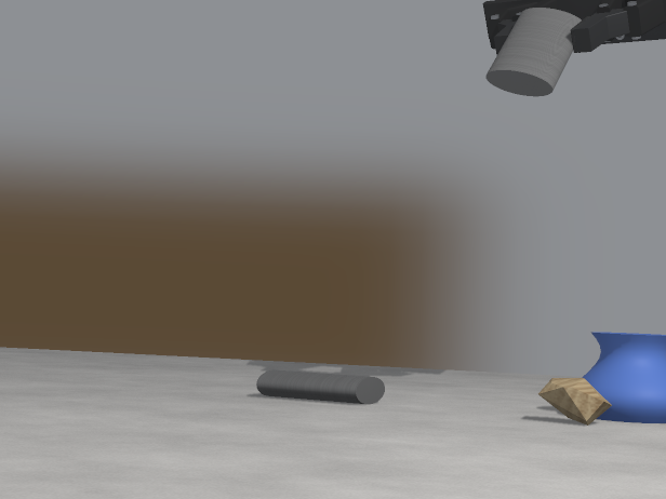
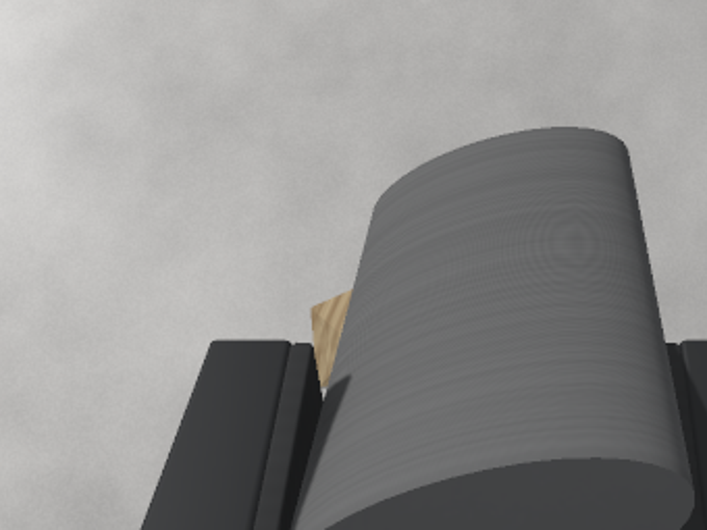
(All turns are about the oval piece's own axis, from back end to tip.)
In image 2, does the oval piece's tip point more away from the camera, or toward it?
Away
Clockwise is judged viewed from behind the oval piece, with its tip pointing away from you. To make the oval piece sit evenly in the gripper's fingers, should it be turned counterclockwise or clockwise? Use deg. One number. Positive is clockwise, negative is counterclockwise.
18
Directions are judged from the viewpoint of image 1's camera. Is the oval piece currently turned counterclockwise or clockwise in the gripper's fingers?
Clockwise
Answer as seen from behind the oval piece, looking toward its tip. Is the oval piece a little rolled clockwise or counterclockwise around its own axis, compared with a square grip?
Counterclockwise
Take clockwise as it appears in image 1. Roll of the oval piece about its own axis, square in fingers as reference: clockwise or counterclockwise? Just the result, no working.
Clockwise
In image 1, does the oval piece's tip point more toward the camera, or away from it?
Toward
